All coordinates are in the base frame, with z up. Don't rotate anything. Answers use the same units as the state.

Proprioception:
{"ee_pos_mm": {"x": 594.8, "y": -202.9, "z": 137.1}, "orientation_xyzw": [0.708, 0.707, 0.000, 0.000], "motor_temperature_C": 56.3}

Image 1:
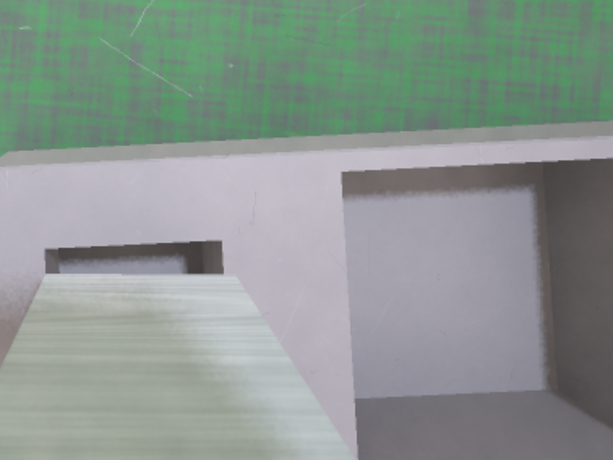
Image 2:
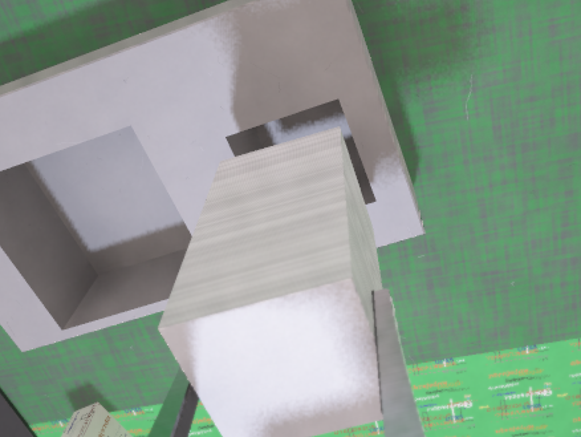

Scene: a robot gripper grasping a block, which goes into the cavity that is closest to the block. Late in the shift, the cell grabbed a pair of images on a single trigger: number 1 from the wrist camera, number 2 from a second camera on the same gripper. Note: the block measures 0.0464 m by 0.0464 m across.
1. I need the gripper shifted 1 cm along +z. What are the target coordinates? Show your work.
Now at {"x": 594.8, "y": -202.9, "z": 137.1}
Move by {"x": 0.0, "y": 0.0, "z": 10.0}
x: 594.8 + 0.0 = 594.8
y: -202.9 + 0.0 = -202.9
z: 137.1 + 10.0 = 147.1
So: {"x": 594.8, "y": -202.9, "z": 147.1}
